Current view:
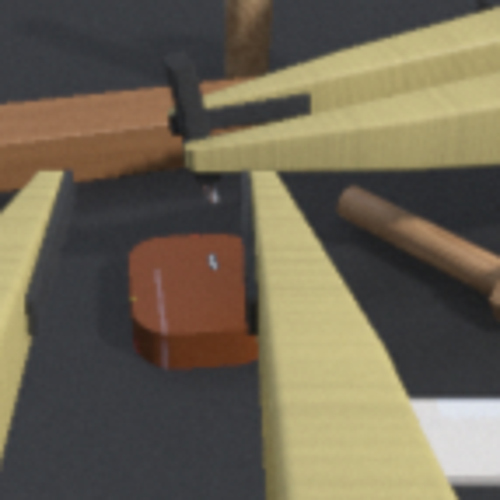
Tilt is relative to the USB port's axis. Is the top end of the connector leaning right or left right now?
Left
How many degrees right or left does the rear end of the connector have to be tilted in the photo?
13.2° right.
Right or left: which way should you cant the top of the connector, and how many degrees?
Right, 13.2 degrees
